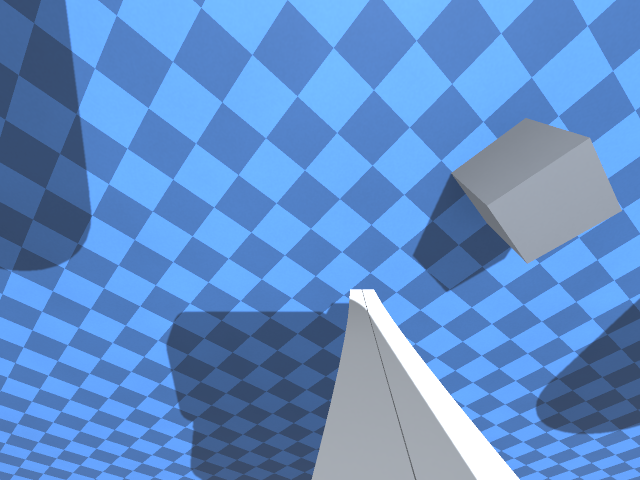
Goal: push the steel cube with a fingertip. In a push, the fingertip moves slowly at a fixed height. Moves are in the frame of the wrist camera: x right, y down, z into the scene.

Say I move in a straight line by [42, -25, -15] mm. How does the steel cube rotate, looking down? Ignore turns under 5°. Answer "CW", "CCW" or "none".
CCW
